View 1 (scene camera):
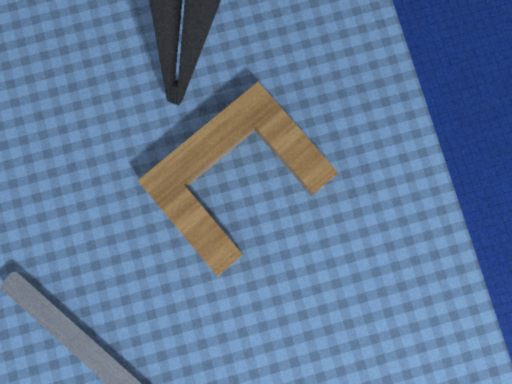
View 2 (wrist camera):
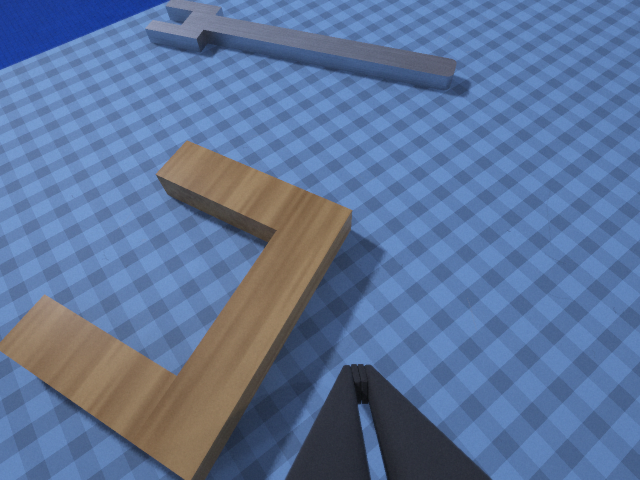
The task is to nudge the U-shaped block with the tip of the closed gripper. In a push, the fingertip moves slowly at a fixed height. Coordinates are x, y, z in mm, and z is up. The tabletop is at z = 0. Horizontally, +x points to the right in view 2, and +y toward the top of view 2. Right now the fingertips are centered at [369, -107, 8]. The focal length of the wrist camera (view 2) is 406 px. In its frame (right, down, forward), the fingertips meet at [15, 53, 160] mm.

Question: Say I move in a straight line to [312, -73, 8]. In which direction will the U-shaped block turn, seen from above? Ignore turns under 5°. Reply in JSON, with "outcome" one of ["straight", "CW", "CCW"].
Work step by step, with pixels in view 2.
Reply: The push goes from [357, 374] to [222, 296].
In view 2, it goes mostly left.
The center of mass is at [211, 290].
The push's line passes through the center of mass.
Pushing left, through the center of mass, slides it with almost no turn.
Answer: {"outcome": "straight"}

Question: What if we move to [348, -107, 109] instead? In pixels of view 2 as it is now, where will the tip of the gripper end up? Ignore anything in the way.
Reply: [267, 255]
